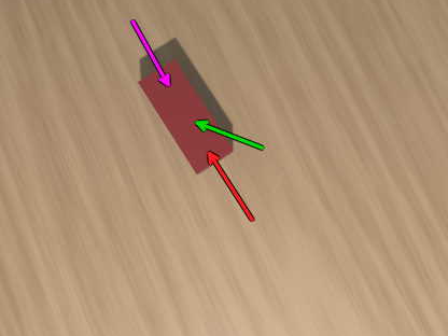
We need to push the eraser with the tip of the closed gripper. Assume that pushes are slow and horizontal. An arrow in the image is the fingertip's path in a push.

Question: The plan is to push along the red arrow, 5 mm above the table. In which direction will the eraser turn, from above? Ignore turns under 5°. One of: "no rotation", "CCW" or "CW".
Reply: no rotation
